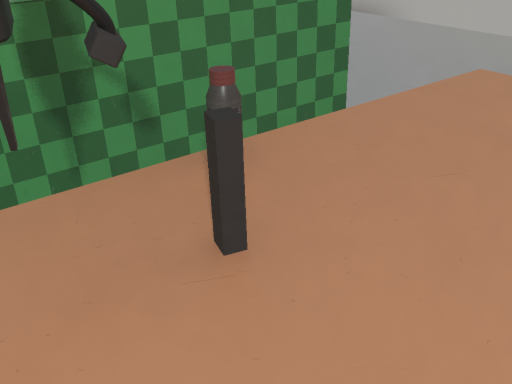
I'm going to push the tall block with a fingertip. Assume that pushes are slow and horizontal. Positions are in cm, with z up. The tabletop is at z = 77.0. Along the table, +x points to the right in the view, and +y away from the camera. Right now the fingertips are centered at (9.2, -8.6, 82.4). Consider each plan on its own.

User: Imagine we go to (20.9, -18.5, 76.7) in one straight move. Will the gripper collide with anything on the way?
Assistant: Yes

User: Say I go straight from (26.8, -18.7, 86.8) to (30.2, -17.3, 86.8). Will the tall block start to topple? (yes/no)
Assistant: yes

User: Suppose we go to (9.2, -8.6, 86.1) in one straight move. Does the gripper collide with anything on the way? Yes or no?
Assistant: No
